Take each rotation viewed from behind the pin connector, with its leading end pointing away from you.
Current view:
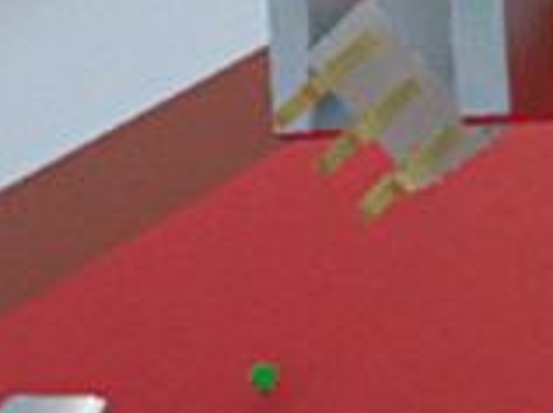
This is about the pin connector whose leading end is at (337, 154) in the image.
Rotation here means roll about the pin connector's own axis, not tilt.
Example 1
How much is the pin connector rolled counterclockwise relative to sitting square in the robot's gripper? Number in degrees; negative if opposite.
-25
